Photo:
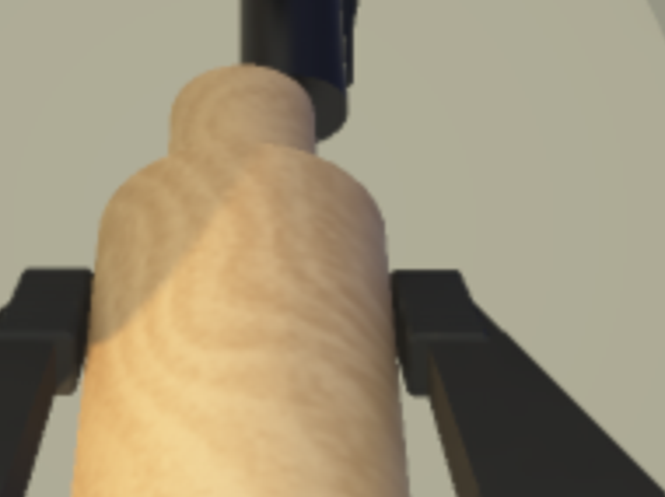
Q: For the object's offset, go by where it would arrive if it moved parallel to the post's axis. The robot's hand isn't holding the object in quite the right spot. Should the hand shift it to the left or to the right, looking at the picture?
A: It should shift it to the right.

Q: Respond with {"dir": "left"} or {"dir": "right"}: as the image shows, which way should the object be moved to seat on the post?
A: {"dir": "right"}

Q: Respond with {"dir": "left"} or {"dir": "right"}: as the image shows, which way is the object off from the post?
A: {"dir": "left"}

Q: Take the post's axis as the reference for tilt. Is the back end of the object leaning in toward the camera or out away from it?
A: toward

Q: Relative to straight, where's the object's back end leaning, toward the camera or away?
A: It's leaning toward the camera.

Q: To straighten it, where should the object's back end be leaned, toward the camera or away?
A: It should be leaned away from the camera.

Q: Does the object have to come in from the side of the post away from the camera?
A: No

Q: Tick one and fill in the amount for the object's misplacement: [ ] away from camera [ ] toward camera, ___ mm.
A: Toward camera, 2.3 mm
